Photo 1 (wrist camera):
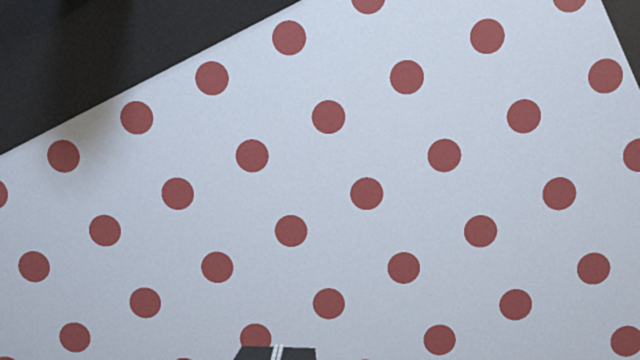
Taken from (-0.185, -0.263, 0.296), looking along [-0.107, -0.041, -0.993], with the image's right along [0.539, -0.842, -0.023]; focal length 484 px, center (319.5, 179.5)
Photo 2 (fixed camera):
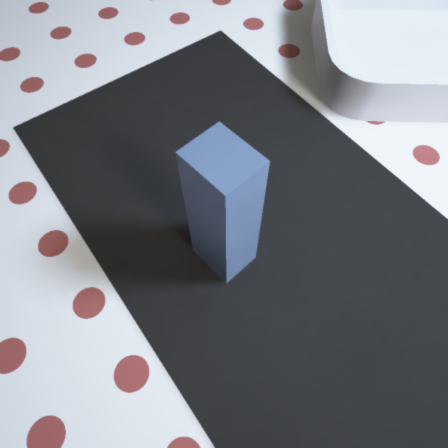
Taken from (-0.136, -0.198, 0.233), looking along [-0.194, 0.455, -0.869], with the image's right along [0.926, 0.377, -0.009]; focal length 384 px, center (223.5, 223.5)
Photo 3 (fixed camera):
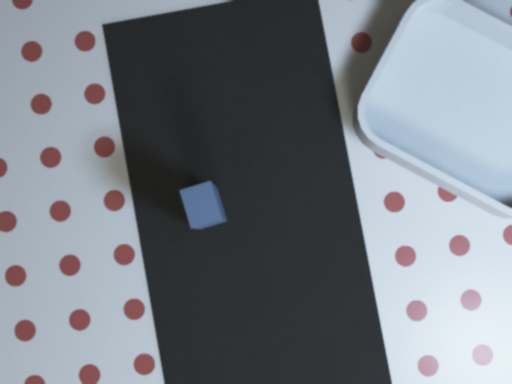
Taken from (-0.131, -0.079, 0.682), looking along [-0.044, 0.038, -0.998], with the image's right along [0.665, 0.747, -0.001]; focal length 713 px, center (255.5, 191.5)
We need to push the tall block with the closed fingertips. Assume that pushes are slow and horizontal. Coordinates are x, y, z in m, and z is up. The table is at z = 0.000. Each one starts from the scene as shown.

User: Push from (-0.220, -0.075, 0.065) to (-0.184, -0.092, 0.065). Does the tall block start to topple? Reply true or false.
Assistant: true

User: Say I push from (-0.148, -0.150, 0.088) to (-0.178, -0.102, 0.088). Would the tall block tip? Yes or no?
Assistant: Yes
